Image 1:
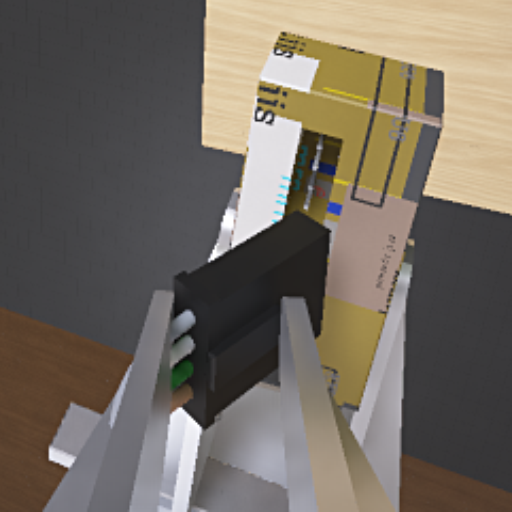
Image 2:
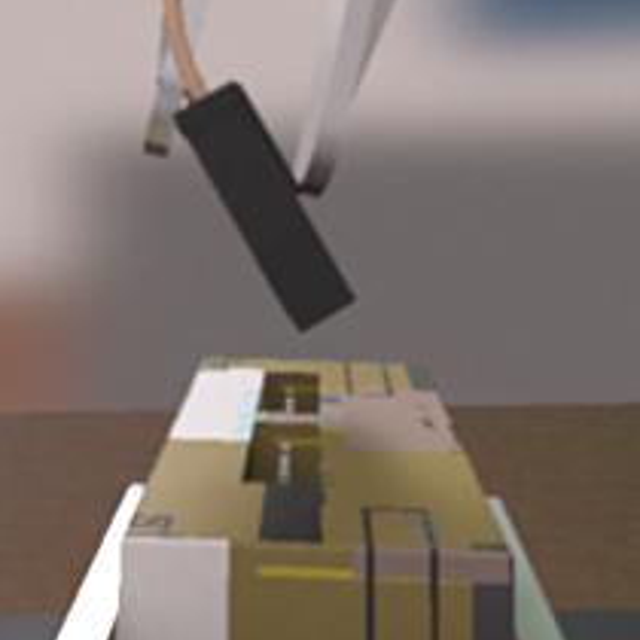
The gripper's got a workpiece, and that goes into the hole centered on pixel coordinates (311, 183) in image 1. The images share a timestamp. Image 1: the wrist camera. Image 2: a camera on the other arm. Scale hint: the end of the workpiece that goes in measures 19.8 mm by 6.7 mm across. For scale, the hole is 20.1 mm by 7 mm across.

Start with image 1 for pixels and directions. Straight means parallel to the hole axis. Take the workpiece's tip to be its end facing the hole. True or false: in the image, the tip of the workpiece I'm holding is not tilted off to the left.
True
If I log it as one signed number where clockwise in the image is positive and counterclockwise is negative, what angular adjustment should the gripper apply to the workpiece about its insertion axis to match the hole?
7°
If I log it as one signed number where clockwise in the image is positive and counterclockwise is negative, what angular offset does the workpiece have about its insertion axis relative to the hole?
-7°
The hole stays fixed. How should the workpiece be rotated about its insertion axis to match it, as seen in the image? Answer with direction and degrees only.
clockwise 7 degrees
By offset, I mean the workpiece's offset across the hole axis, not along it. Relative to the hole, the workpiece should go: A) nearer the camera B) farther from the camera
A
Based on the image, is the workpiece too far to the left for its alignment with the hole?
No
